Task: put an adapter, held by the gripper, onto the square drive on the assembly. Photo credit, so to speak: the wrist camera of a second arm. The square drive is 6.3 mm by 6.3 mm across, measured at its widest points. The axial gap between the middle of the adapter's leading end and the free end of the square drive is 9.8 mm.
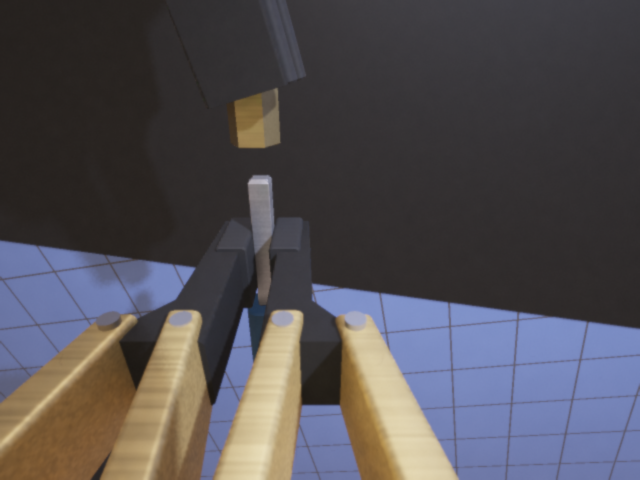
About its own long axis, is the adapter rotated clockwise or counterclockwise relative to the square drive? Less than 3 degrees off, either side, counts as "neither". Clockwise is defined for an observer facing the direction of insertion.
neither
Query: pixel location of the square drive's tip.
(259, 177)
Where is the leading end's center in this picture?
(255, 143)
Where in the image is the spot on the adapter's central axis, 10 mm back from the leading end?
(252, 107)
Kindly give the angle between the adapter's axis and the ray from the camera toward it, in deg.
79 degrees
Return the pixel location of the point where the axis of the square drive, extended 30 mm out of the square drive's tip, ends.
(251, 66)
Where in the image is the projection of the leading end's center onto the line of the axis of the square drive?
(257, 144)
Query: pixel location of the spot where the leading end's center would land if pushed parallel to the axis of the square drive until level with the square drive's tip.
(258, 176)
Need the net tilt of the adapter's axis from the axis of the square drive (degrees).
0 degrees
